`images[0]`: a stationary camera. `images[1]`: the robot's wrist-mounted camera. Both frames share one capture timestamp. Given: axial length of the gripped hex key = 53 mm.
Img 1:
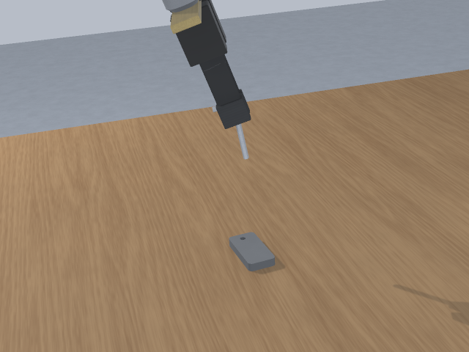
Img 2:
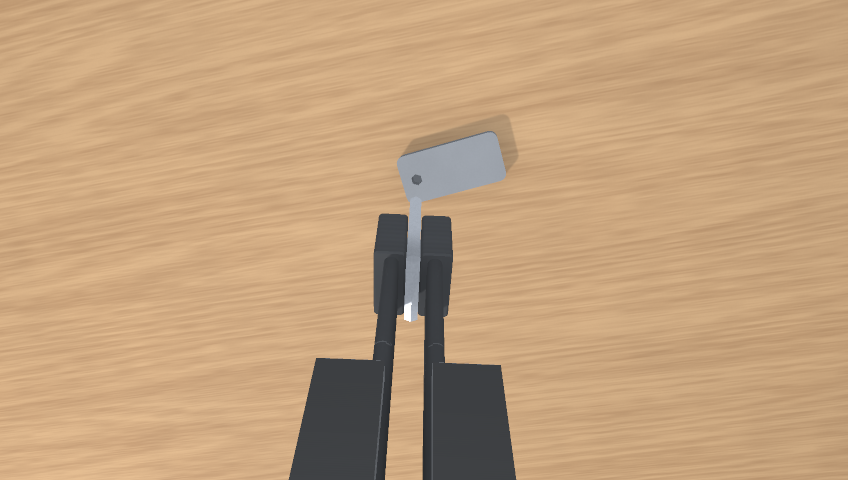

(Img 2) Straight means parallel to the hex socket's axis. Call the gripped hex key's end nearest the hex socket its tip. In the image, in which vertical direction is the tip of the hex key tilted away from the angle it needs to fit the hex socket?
Up
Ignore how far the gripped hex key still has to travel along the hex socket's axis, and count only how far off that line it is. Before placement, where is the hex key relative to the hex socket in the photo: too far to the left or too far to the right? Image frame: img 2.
It's too far to the right.
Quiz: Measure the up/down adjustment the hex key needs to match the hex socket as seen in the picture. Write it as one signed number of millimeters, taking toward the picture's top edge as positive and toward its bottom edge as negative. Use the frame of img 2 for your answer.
-7 mm
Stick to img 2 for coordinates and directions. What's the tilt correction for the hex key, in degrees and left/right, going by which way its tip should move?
5.3° right
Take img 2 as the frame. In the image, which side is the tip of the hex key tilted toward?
Left
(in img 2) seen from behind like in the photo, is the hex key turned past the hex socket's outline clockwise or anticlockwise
clockwise
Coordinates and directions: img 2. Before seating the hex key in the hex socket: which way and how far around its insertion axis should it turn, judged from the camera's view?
counterclockwise 19.4°
